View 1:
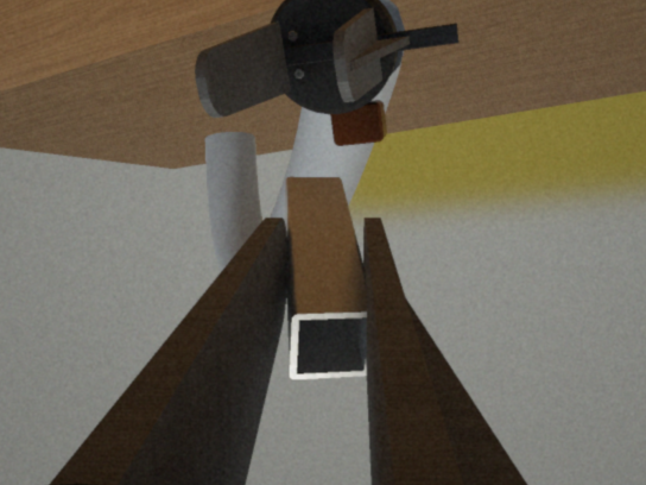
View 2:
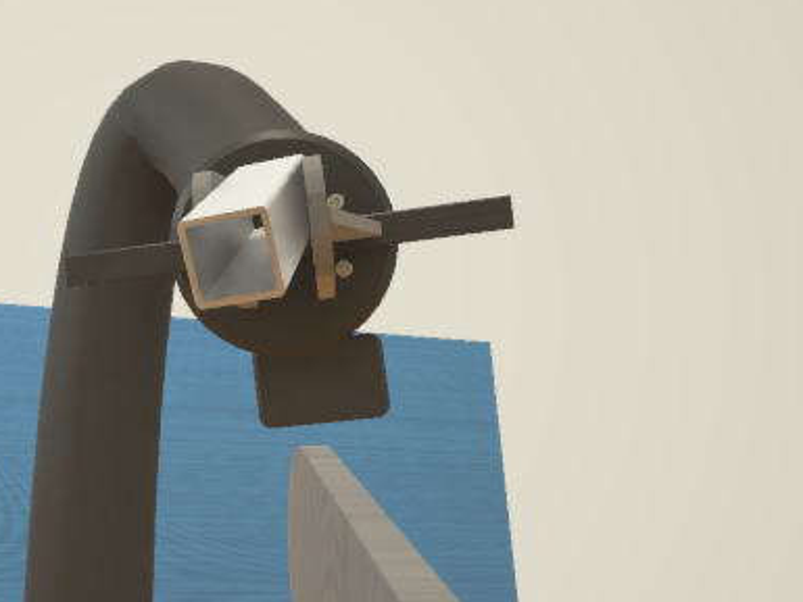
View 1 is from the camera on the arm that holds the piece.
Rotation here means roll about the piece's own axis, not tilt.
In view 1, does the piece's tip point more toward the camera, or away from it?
Away
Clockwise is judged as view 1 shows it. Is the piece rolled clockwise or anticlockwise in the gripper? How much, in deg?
4.4 deg clockwise
